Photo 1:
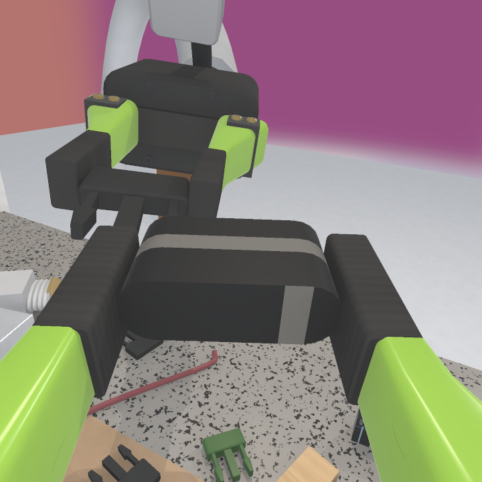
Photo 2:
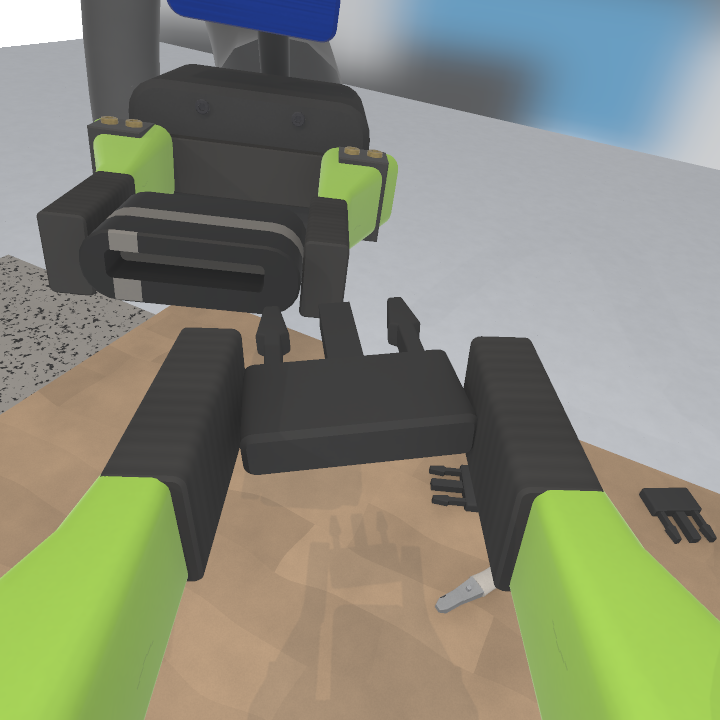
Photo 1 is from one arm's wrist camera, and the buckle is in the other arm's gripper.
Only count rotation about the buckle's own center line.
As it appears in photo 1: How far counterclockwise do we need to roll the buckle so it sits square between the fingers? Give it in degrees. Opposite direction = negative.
2
